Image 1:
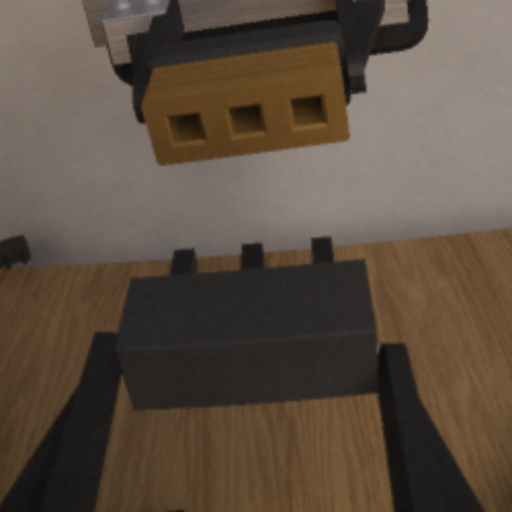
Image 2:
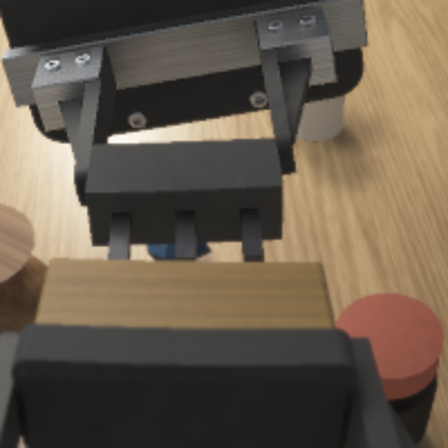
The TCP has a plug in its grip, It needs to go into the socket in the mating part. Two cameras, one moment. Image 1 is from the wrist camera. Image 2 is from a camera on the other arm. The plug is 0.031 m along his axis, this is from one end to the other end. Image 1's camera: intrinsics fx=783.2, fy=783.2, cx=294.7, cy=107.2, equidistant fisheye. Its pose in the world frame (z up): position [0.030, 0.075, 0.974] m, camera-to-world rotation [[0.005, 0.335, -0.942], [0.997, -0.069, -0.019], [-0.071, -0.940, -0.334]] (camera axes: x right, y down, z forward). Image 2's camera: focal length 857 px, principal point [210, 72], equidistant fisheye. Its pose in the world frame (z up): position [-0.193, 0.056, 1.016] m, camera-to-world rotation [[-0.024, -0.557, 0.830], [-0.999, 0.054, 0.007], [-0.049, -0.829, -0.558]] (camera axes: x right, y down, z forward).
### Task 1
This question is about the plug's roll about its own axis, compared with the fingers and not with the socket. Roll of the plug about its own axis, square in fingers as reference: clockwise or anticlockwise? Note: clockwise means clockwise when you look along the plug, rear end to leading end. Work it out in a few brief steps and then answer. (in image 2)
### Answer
Across its leading end, its midline runs from [108, 267] to [264, 262]
Square in the fingers, that would run from [110, 276] to [263, 253]
So it's rolled about 9° anticlockwise
Answer: Anticlockwise
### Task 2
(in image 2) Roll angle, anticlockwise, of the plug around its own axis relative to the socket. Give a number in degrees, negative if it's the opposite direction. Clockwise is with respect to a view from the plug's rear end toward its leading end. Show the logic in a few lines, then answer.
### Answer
Across its leading end, its midline runs from [108, 267] to [264, 262]
Matched to the socket, that would run from [108, 264] to [264, 265]
So it's rolled about 3° clockwise
Answer: -3
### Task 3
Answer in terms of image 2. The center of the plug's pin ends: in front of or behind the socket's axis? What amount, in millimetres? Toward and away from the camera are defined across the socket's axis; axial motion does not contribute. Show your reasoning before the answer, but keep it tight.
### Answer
Image 2: leading end at [186, 265], socket at [185, 301]
Image 1: leading end at [253, 251], socket at [246, 121]
Let g be the gap along the axis, d the offset away from image 2's camera, and s the offset to the right in image 2
s ≈ 0.0 mm
In image 2 it looks 6.5 mm out along the axis: 0.64 g - 0.77 d = 6.5
In image 1 it looks 22.5 mm out along the axis: 0.5 g + 0.84 d + 0.21 s = 22.5
Solving: g = 24.7 mm, d = 12.1 mm
Answer: Behind, 12.1 mm
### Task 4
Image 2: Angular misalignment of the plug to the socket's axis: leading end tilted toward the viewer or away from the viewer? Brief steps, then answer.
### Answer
Leading end at [186, 265]
30 mm back along its center line: [185, 169]
If it were straight, that would be at [187, 177]
The difference has a component of 8.9 px toward the viewer
At about 4.16 px/mm, that's 8.9 / 4.16 = 2.1 mm
Its rear end leans asin(2.1 / 30) = 4° that way, so its leading end points away from the viewer
Answer: Away
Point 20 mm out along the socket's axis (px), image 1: [241, 180]
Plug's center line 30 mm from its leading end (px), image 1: [249, 371]
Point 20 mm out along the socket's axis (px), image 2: [186, 224]
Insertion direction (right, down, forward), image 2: [0.02, 0.41, -0.91]
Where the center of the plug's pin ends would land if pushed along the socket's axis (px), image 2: [185, 361]
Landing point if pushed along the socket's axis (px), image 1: [256, 172]
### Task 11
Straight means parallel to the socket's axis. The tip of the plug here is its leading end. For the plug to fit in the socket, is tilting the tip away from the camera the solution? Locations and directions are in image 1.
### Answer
No
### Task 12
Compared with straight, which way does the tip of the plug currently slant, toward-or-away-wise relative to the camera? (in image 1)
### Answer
Away from the camera
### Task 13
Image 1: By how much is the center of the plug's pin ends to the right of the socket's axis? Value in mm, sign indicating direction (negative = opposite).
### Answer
2.7
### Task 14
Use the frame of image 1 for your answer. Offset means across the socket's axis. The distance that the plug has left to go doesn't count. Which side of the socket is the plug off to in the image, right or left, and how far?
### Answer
Right, 2.7 mm
